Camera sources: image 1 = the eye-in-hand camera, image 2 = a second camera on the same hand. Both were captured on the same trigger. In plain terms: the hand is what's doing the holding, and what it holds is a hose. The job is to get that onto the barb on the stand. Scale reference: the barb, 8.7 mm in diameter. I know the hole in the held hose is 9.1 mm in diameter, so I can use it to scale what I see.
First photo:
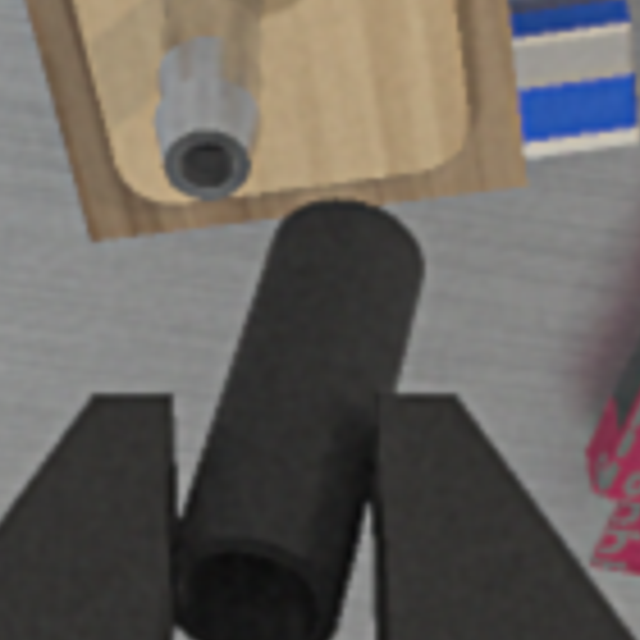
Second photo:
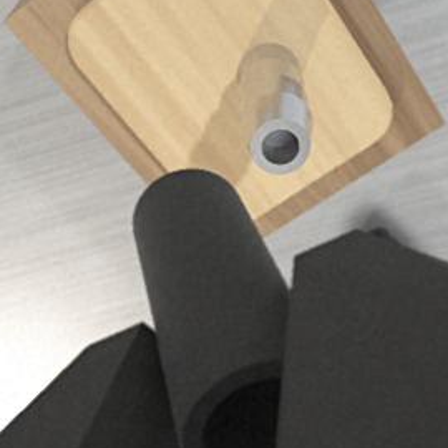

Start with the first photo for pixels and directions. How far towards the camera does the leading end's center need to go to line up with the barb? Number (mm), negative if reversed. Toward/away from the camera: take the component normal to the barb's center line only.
1.3
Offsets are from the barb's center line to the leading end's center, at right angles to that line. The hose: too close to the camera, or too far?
Too far
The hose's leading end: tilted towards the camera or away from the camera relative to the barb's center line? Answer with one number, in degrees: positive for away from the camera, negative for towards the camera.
0
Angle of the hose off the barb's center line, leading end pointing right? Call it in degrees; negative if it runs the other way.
11
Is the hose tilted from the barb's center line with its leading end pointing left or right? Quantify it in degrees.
right, 11°
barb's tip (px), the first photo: [207, 165]
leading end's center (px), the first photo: [347, 259]
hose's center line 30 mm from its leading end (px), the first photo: [267, 540]
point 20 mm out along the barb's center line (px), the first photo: [200, 331]
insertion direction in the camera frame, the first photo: [0.00, -0.67, 0.74]
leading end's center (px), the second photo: [189, 221]
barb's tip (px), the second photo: [280, 147]
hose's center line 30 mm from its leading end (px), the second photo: [250, 385]
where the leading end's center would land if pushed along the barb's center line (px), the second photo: [191, 177]
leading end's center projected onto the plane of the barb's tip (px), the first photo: [344, 179]
